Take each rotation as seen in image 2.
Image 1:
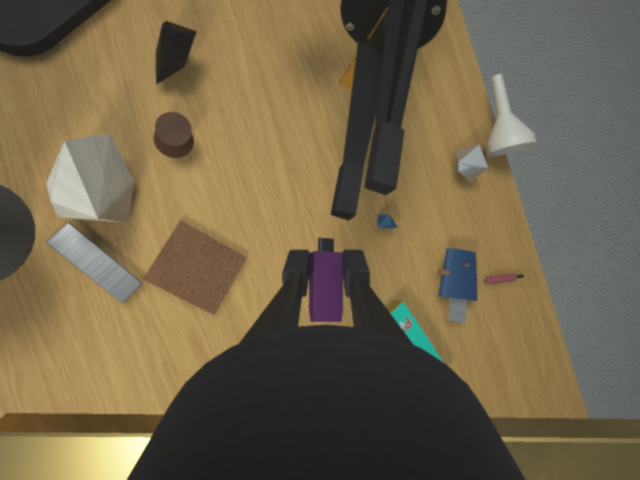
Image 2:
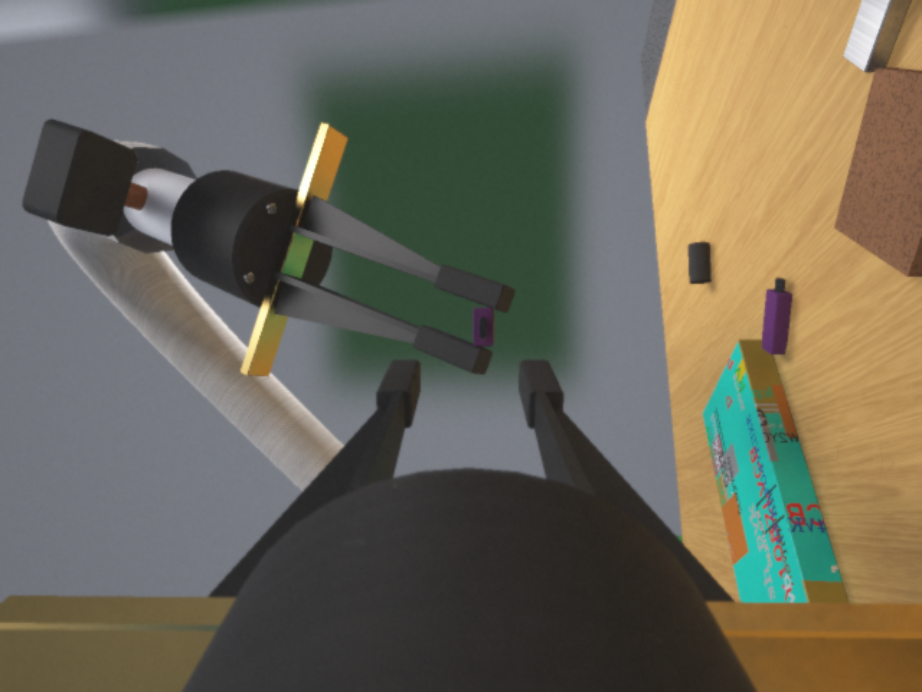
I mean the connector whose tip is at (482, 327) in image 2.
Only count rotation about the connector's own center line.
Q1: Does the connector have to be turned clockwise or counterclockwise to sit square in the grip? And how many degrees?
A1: Clockwise, 21°
